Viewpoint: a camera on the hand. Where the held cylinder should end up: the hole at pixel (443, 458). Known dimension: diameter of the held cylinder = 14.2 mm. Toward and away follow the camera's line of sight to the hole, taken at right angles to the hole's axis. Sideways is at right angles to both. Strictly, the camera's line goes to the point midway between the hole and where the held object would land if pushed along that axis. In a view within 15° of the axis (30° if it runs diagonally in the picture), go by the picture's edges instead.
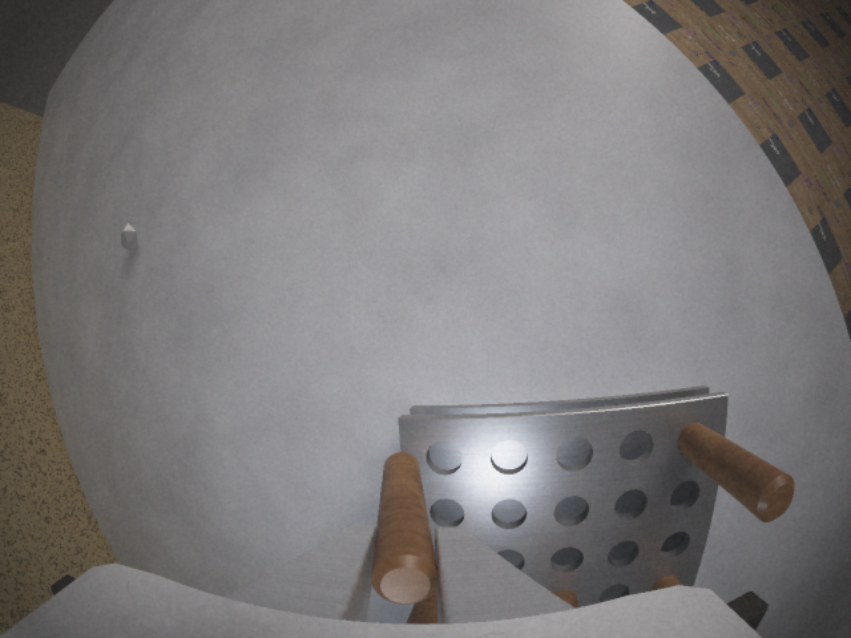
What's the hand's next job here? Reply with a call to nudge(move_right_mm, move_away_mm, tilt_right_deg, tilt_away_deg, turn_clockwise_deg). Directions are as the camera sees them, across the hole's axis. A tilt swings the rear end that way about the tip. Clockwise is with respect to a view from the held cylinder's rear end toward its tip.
nudge(12.0, -12.7, -13, 12, 0)
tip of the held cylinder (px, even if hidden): (401, 467)
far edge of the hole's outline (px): (434, 471)
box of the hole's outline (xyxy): [425, 441, 462, 474]
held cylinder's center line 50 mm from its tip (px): (403, 526)
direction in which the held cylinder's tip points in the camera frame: [-0.07, 0.06, 1.00]
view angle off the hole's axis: 23.7 degrees
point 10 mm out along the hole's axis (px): (438, 467)
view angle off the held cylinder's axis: 19.7 degrees
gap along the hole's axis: 2 mm
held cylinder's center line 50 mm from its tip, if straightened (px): (348, 529)
